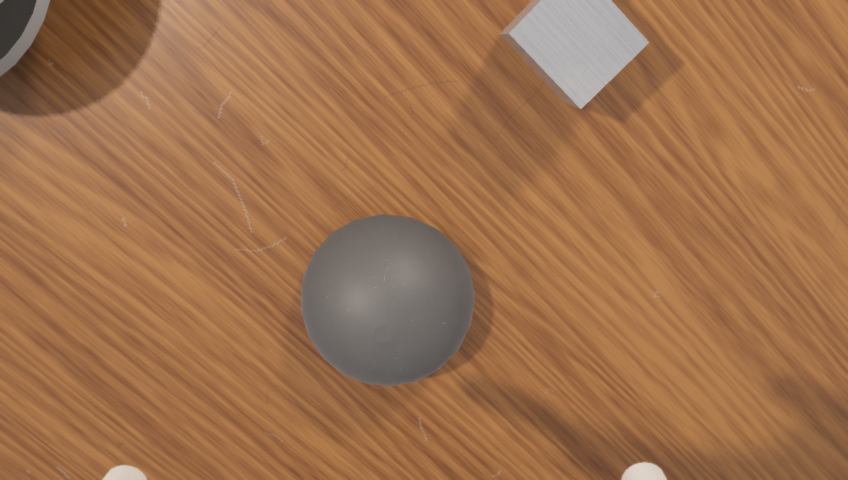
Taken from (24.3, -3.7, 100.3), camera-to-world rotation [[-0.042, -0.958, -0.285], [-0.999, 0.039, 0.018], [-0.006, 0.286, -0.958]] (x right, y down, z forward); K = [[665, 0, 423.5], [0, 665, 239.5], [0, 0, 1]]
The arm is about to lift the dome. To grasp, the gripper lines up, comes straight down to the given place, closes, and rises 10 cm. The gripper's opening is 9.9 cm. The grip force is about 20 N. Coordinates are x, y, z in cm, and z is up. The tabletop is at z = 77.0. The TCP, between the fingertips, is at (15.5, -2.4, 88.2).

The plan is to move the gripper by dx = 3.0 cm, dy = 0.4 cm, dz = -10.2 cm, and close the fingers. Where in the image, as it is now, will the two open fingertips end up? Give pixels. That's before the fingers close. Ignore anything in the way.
(243, 222) and (529, 219)

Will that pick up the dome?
No.

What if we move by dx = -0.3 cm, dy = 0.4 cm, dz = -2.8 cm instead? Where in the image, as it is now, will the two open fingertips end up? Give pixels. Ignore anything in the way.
(182, 421) and (571, 419)

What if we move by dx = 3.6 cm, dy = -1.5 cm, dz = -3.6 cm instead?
(245, 263) and (644, 259)

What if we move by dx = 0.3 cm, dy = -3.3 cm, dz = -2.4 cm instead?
(323, 402) and (729, 400)

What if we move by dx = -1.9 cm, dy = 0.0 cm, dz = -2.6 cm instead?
(204, 479) and (587, 477)
